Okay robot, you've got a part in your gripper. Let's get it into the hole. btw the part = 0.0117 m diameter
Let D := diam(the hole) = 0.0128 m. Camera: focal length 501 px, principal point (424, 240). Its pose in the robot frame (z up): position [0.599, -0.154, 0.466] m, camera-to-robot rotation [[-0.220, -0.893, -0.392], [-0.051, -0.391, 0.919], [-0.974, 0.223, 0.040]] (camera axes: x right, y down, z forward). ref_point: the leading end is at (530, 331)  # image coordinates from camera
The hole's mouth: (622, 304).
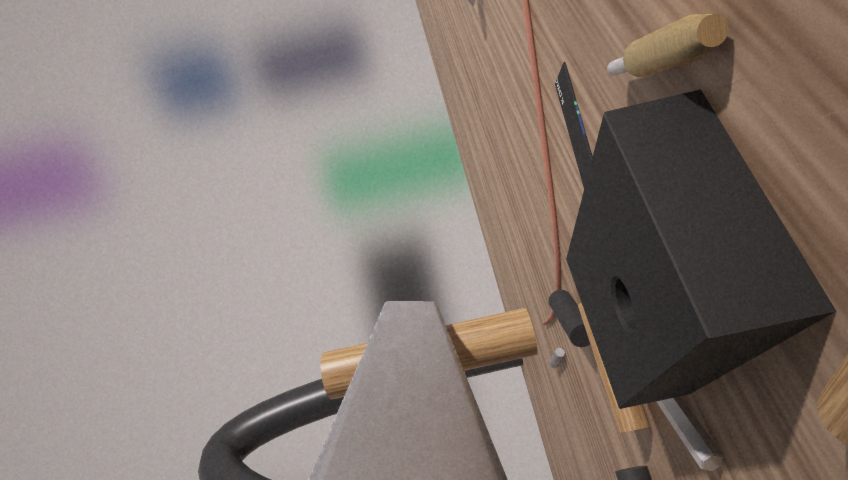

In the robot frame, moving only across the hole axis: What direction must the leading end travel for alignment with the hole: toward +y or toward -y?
+y
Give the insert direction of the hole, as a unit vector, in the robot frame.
[0.00, 0.00, -1.00]
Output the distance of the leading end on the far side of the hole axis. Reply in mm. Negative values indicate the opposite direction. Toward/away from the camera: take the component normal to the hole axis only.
-2.0
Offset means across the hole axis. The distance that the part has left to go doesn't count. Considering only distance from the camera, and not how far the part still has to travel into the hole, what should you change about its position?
Move it farther from the camera
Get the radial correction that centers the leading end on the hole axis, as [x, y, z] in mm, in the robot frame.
[0.1, 2.5, 0.0]
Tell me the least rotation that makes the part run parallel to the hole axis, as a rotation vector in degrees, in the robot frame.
[0, 0, 0]
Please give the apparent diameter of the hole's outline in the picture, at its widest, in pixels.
52 px
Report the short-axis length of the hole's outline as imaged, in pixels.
16 px
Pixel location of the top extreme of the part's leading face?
(524, 307)
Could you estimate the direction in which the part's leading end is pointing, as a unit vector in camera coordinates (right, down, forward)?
[0.97, -0.22, -0.04]
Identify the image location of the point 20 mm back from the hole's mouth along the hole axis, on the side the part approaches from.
(543, 321)
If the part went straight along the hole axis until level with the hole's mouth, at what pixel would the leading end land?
(626, 310)
